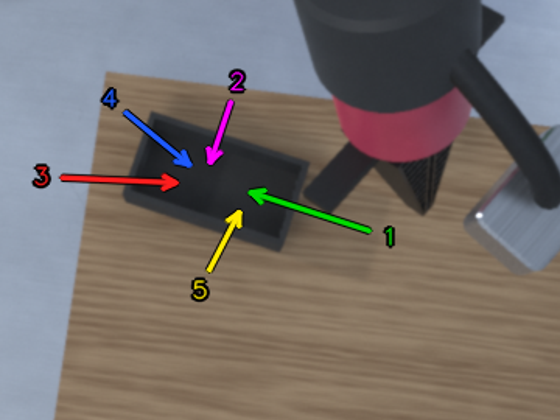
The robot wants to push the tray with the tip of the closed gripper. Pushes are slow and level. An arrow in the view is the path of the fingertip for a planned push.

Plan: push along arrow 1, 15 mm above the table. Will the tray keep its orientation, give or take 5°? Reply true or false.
true

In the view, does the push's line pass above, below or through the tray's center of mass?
Through it

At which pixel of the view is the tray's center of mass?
[216, 183]

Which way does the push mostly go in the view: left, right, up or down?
left

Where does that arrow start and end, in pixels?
From [369, 230] to [251, 192]
